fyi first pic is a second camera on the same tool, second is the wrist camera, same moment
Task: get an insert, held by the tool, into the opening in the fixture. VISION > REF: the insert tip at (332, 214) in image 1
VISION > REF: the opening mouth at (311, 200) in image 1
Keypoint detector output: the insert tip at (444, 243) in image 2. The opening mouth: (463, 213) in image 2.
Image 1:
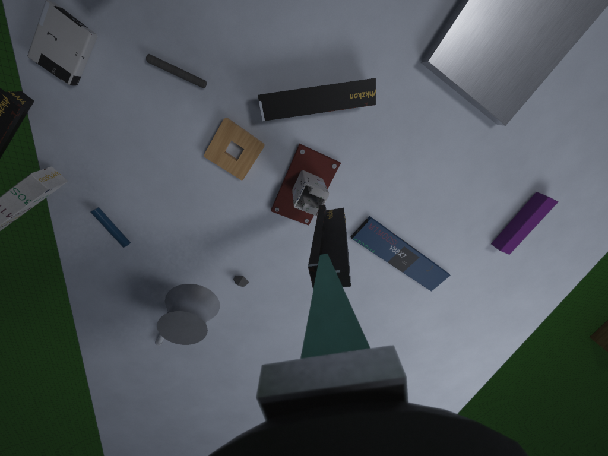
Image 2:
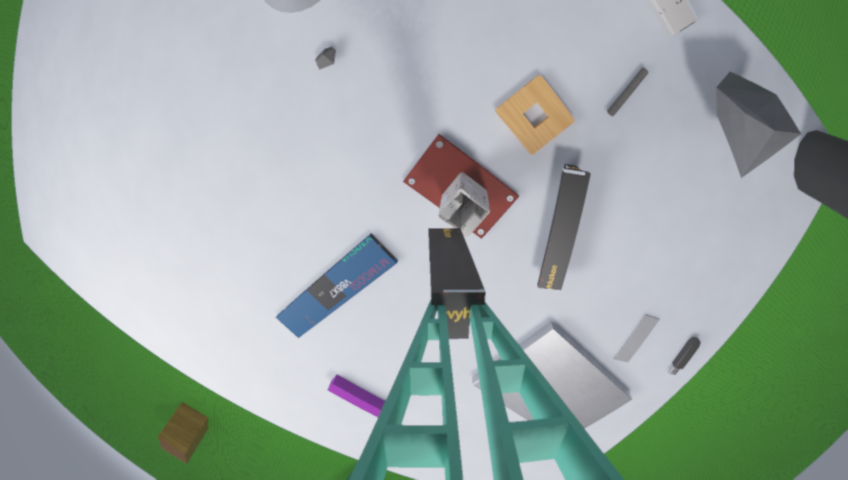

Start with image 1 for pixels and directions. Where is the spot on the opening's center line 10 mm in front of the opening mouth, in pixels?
(312, 204)
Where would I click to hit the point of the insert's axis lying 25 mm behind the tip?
(332, 225)
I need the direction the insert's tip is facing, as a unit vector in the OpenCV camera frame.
[0.11, -0.40, 0.91]
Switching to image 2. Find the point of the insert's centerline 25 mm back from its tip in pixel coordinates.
(446, 255)
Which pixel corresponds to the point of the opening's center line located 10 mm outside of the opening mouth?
(463, 219)
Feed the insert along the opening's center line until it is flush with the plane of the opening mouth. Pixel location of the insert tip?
(445, 234)
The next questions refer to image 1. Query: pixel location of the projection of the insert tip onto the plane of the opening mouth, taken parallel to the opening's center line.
(330, 208)
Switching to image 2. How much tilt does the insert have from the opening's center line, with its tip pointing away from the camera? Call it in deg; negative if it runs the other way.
10
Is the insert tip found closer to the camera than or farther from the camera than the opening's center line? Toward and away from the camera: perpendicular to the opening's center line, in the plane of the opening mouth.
farther
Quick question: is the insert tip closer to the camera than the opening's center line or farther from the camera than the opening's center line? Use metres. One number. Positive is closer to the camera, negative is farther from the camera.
-0.0167
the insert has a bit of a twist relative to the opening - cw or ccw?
ccw
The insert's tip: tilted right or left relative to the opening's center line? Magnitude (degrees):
6° left
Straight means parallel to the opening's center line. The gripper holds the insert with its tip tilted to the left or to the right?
The tip is tilted to the left.
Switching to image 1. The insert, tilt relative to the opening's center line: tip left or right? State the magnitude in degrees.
9° right
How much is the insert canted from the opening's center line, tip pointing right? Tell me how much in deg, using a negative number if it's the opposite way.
9
